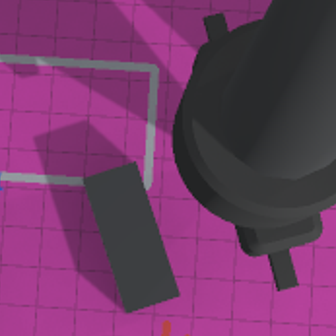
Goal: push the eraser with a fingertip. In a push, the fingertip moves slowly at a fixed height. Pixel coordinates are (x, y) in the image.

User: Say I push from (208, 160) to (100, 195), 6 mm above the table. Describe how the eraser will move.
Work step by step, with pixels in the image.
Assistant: In the image, it goes mostly left.
The center of mass is at (131, 237).
The push's line passes above the center of mass.
Pushing left, above the center of mass, turns it counterclockwise.
Answer: It slides, and turns counterclockwise by about 35° (seen from above).
